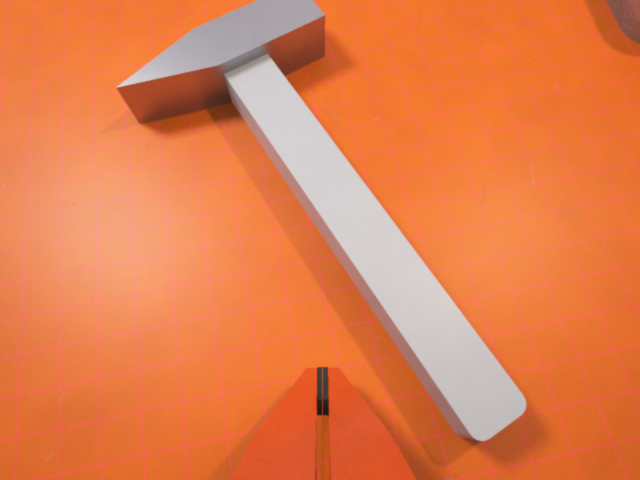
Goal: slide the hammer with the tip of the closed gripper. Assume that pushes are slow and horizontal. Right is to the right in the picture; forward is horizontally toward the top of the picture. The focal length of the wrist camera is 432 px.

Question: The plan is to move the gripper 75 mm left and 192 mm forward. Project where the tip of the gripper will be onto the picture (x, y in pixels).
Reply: [191, 25]

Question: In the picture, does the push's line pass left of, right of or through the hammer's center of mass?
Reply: Left of it

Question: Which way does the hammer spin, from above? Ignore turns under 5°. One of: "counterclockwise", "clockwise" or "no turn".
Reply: clockwise

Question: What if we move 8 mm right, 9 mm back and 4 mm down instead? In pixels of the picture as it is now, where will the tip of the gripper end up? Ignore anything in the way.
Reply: [343, 396]

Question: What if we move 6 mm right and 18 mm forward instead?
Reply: [336, 329]
